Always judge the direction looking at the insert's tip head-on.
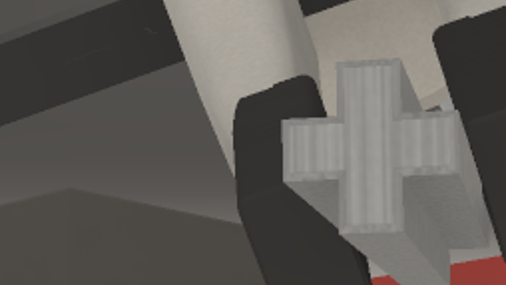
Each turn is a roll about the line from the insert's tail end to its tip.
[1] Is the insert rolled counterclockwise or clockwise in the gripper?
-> Clockwise
